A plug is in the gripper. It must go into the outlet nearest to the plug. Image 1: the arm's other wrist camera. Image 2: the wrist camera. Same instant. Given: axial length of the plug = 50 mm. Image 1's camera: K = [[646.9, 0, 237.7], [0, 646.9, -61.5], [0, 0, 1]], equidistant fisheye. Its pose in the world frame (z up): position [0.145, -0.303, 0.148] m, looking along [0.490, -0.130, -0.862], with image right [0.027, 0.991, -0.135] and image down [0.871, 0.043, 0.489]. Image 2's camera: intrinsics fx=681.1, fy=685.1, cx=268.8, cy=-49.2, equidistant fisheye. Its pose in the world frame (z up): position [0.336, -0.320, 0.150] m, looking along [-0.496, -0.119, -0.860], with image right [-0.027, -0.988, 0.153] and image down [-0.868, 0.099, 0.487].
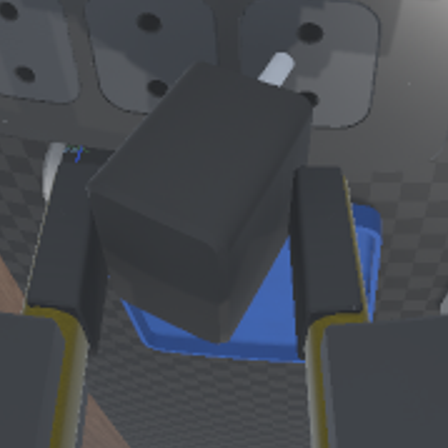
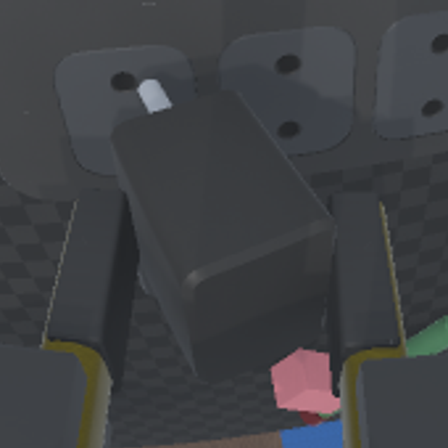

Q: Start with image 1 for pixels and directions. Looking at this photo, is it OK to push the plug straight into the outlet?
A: Not yet. Swing the plug's back end 19 degrees to the right, pivoting on its tip. Turn it 2 degrees anticlockwise, as seen from its back end. Move the plug 4.9 mm to the right and 3.1 mm toward the viewer. Then guide it straight in.
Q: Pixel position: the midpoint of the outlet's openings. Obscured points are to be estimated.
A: (308, 68)
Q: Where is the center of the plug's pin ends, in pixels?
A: (282, 93)
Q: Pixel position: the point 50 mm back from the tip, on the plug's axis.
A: (158, 275)
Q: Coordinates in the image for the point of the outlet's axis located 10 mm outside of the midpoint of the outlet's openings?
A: (305, 100)
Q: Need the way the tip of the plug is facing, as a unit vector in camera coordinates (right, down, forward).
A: [0.45, -0.44, 0.78]
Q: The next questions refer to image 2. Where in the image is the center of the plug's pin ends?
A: (152, 121)
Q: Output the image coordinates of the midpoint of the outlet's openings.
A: (130, 116)
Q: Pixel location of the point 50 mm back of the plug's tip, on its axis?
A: (265, 315)
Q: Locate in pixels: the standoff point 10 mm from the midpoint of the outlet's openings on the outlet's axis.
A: (130, 150)
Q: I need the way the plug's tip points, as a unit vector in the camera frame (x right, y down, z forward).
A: [-0.46, -0.44, 0.77]
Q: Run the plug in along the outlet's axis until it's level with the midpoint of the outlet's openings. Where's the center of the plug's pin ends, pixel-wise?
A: (152, 104)
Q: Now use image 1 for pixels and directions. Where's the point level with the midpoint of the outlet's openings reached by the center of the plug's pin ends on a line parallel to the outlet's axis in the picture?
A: (284, 76)
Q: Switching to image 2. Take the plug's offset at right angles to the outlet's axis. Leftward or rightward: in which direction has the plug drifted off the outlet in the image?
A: Rightward
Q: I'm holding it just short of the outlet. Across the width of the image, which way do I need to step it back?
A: To the left.
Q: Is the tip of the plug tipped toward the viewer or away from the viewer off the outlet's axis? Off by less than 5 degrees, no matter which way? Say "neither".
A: neither
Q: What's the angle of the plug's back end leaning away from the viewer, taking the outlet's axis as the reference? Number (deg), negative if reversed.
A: -2
